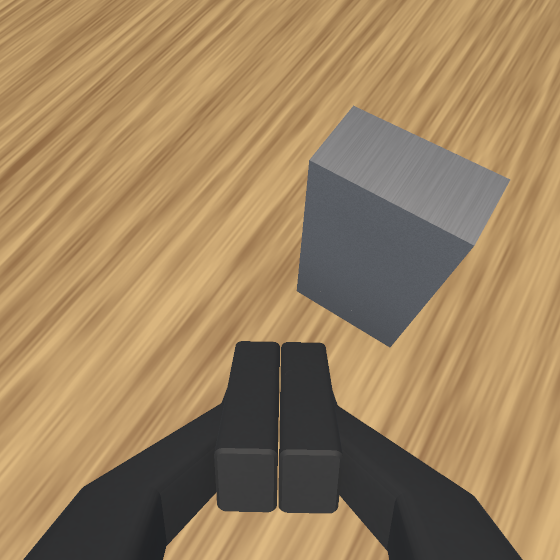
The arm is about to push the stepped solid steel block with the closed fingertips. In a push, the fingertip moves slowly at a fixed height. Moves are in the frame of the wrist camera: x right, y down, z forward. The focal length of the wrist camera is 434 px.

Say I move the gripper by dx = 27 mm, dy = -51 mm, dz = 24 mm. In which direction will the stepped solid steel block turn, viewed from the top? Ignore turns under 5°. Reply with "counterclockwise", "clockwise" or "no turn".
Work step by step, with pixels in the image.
The push goes from [280, 366] to [381, 153].
In the image, it goes mostly up.
The center of mass is at [386, 238]. Projected to the push's height, it's at [416, 170].
The push's line passes left of the center of mass.
Pushing up, left of the center of mass, turns it clockwise.
Answer: clockwise
